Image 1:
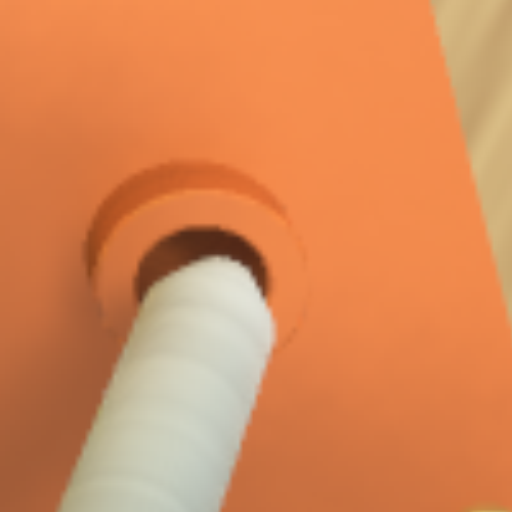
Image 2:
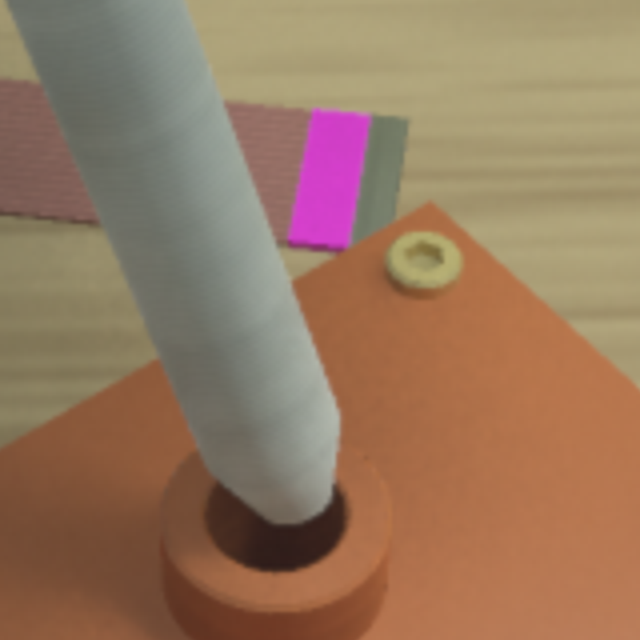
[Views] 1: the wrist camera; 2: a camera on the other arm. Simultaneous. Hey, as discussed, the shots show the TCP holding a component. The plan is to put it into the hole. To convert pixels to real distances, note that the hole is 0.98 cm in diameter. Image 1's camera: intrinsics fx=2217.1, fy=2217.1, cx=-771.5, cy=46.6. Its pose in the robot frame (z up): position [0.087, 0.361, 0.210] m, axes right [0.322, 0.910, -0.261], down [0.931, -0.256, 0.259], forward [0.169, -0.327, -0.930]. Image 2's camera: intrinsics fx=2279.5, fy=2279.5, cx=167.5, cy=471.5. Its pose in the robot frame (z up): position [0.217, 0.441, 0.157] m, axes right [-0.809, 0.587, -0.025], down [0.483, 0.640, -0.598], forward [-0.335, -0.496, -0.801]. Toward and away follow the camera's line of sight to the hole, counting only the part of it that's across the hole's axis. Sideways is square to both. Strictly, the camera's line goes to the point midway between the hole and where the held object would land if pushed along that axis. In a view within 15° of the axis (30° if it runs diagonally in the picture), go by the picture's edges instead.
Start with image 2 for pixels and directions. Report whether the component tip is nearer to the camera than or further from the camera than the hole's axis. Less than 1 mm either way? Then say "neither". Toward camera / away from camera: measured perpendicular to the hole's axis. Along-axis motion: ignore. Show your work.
Image 2: tip at (295, 498), hole at (275, 511)
Image 1: tip at (221, 285), hole at (202, 286)
Let g be the gap along the axis, d the offset away from image 2's camera, and s the offset to the right in image 2
s ≈ 1.3 mm
In image 2 it looks 1.0 mm out along the axis: 0.58 g + 0.81 d - 0.01 s = 1.0
In image 1 it looks 0.3 mm out along the axis: 0.38 g - 0.66 d - 0.65 s = 0.3
Solving: g = 2.3 mm, d = -0.4 mm
So: neither
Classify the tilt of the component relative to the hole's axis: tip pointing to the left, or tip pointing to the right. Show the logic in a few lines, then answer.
Tip at (295, 498)
30 mm back along its center line: (151, 140)
If it were straight, that would be at (306, 189)
The difference has a component of 158.1 px to the left
At about 17.11 px/mm, that's 158.1 / 17.11 = 9.2 mm
Its tail end leans asin(9.2 / 30) = 18° that way, so its tip points to the right
So: Right
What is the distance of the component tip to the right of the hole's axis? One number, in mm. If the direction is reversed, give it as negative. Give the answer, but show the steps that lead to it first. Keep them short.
Tip at (295, 498), hole at (275, 511)
Gap along the axis ≈ 2.3 mm
Pushed straight in, it lands at (295, 518)
Its miss has a component of 19.6 px to the right
Scale that way ≈ 14.58 px/mm
Offset = 19.6 / 14.58 = 1.3 mm
So: 1.3
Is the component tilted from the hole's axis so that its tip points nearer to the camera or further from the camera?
Nearer
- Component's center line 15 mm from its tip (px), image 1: (182, 390)
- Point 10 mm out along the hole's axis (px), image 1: (221, 333)
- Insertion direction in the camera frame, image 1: [0.26, -0.26, 0.93]
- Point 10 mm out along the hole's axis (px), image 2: (277, 422)
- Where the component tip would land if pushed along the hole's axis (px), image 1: (216, 274)
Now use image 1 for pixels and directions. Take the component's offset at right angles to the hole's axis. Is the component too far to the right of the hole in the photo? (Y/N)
Y
